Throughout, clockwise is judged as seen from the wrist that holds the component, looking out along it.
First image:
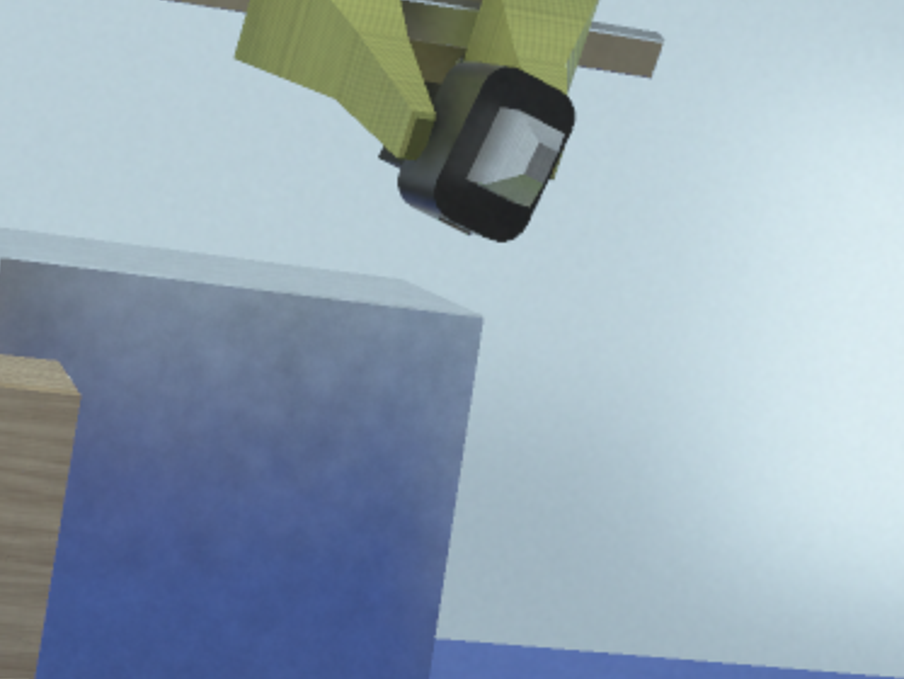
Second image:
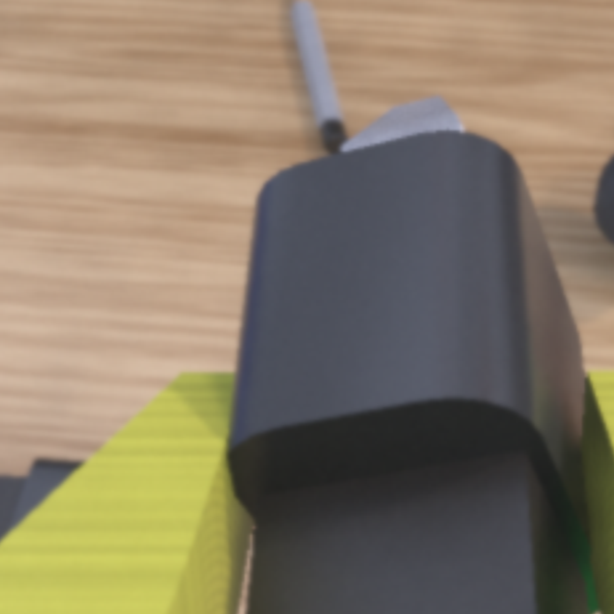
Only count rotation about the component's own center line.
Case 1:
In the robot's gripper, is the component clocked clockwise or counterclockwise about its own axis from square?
Counterclockwise

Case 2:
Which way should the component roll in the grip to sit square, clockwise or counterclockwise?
Clockwise

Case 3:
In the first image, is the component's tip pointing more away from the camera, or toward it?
Toward
